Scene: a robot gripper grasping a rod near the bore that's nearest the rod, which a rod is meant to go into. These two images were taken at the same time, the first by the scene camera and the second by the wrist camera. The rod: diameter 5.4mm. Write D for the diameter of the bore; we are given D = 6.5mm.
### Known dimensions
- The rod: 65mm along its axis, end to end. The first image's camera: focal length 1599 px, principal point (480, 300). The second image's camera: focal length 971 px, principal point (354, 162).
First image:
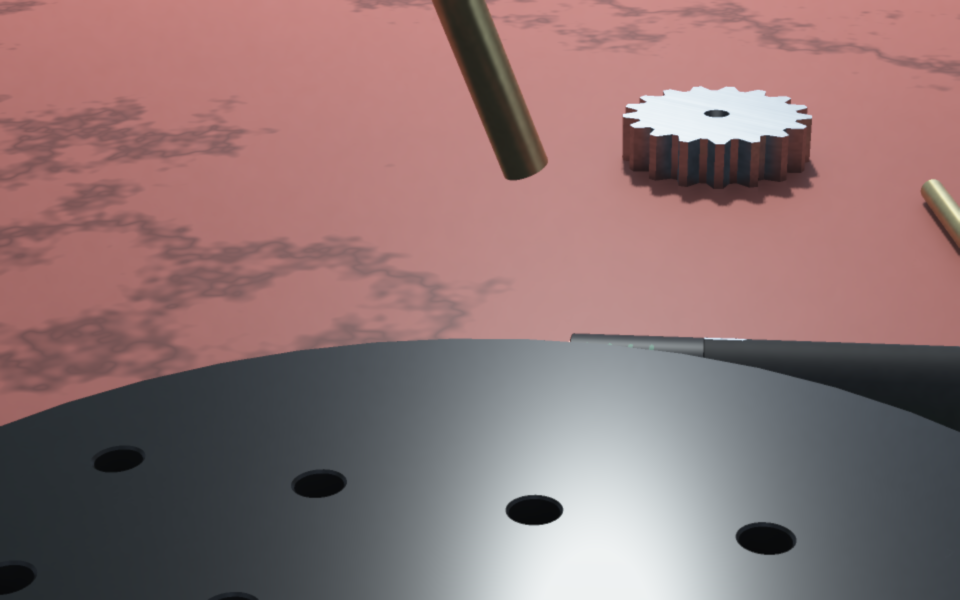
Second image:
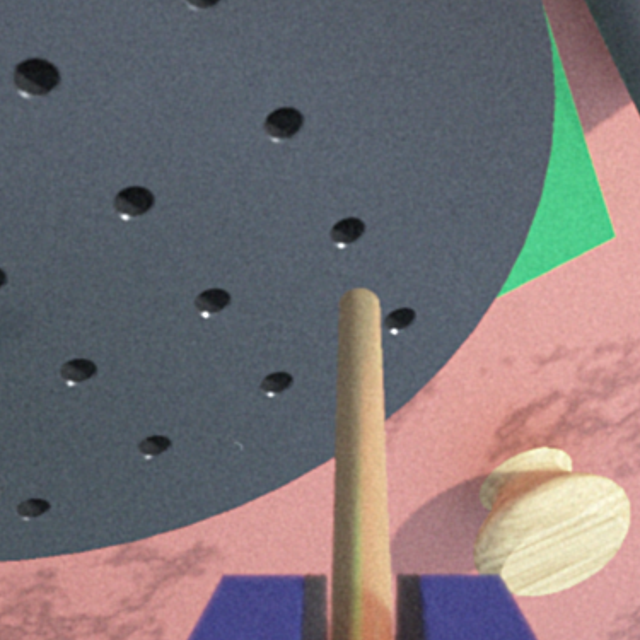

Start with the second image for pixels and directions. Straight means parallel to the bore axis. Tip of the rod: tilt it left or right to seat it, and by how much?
Left by 12°

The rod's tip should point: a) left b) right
a

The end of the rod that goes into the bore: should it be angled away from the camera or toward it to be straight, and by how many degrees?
Toward the camera, 16°

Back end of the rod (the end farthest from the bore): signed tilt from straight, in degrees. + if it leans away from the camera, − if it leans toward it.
-16°

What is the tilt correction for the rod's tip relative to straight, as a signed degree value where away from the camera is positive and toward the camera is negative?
-16°
